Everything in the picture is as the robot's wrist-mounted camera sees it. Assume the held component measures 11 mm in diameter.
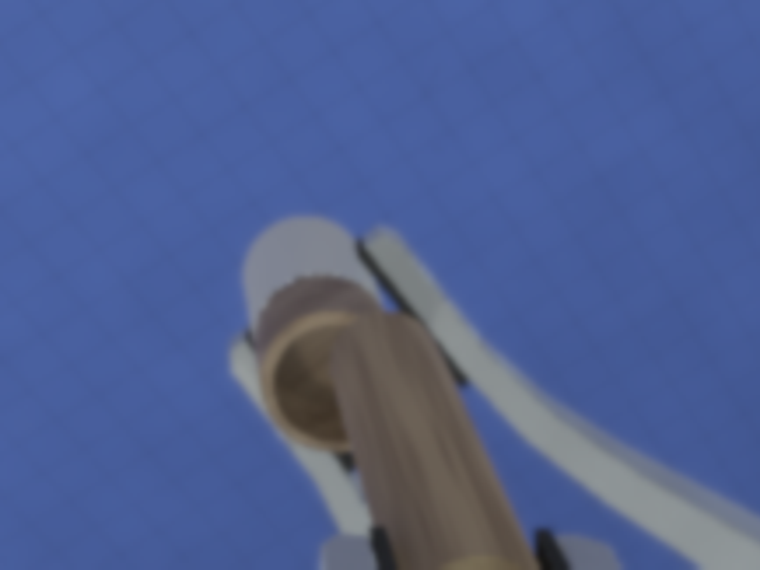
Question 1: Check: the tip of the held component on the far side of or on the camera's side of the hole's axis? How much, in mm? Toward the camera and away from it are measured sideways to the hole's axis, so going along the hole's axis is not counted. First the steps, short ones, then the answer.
Tip at (385, 365), hole at (334, 384)
Gap along the axis ≈ 10.6 mm
Pushed straight in, it lands at (366, 309)
Its miss has a component of 63.3 px towards the camera
Scale that way ≈ 8.98 px/mm
Offset = 63.3 / 8.98 = 7.0 mm
Answer: 7.0 mm to the camera's side
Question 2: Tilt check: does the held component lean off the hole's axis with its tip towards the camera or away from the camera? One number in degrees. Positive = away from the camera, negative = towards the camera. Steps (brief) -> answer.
If it were straight, the held component would be seen about 32° from end-on
It's seen about 30° from end-on
Its back end leans 32 - 30 = 2° towards the camera, so its tip points away from the camera
Answer: 2
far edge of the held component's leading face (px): (401, 417)
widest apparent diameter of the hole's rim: 123 px
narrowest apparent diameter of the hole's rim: 117 px
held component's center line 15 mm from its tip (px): (419, 456)
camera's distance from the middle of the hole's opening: 15.0 cm
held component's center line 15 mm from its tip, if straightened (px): (420, 462)
